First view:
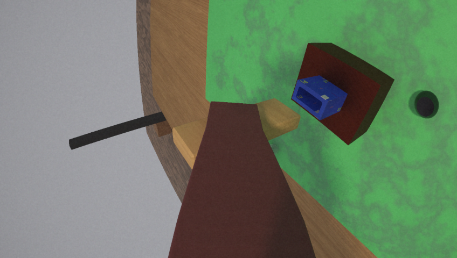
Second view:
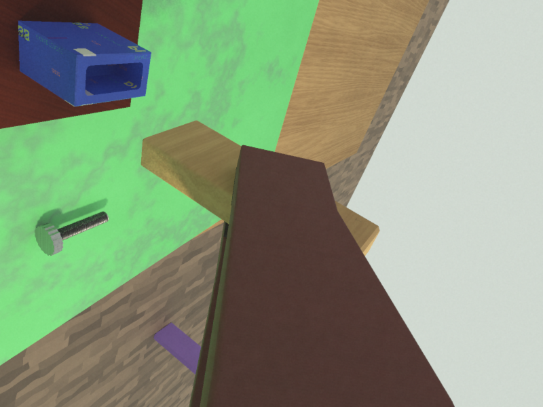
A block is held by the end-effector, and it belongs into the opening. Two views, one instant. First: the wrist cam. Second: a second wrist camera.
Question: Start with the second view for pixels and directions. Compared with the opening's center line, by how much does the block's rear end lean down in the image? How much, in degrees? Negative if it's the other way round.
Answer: 0

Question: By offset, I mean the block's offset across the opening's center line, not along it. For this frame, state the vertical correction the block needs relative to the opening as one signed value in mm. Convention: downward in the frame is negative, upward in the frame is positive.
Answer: +8.6 mm

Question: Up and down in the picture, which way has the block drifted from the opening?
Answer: Down

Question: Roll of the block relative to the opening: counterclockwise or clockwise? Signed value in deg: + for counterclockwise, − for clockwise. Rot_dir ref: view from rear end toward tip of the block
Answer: 5

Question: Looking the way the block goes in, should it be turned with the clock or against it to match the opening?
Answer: With it

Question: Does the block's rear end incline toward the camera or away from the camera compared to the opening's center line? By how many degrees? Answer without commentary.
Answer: 0°

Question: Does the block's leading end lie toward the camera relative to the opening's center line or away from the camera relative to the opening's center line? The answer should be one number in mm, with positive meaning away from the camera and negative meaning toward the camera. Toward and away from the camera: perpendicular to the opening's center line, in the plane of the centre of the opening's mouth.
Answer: -5.3

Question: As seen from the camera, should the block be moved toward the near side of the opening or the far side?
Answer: far
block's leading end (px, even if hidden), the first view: [286, 112]
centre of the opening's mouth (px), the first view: [308, 99]
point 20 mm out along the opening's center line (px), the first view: [291, 105]
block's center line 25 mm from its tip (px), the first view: [255, 123]
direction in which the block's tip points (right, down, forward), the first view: [0.83, -0.28, 0.49]
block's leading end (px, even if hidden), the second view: [168, 140]
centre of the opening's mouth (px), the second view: [115, 78]
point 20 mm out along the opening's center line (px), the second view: [155, 101]
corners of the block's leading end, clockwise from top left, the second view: [142, 139], [194, 121], [190, 142], [141, 162]
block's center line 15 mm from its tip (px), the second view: [204, 163]
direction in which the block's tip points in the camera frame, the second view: [-0.80, -0.50, 0.33]
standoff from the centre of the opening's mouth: 36.2 mm
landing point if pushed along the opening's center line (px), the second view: [92, 93]
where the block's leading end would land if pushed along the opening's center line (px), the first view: [319, 101]
